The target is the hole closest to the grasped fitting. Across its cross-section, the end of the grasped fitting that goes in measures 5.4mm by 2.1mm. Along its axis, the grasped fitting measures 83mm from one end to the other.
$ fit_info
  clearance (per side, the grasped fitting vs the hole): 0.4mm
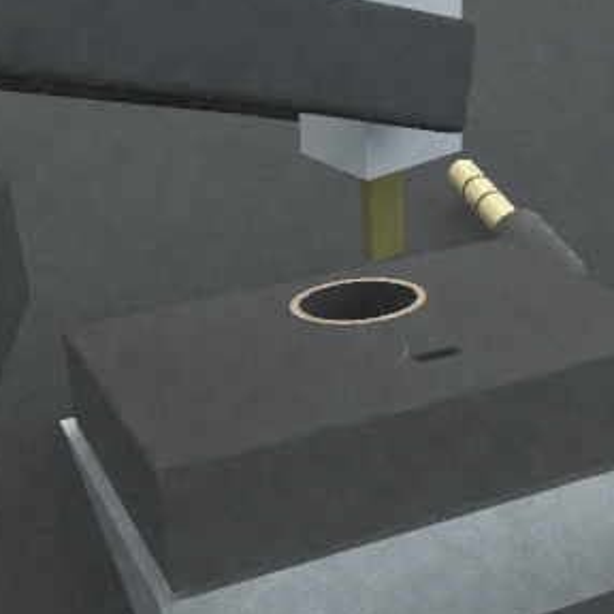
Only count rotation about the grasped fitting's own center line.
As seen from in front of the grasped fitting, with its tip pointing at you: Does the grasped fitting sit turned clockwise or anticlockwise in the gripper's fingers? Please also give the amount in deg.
clockwise, 15°

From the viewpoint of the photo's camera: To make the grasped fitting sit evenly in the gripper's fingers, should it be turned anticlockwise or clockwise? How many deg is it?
clockwise, 15°

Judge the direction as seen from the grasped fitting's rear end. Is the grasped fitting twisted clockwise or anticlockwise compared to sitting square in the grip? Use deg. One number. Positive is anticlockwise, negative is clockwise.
15
